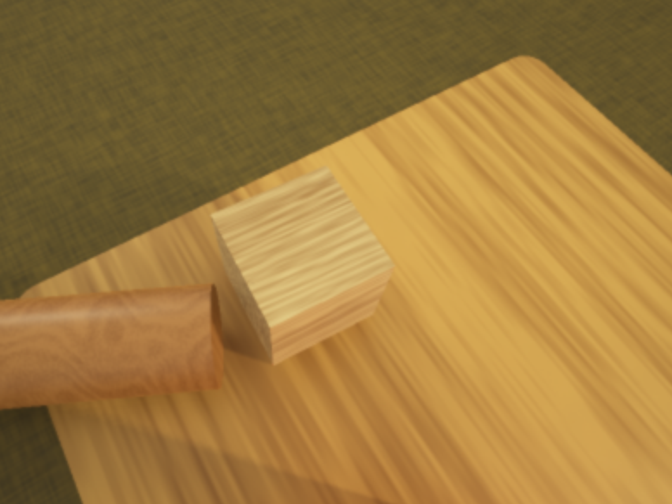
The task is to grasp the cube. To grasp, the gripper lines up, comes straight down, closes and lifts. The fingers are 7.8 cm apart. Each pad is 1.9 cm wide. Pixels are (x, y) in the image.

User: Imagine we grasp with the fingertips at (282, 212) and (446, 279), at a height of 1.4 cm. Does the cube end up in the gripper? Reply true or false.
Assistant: false
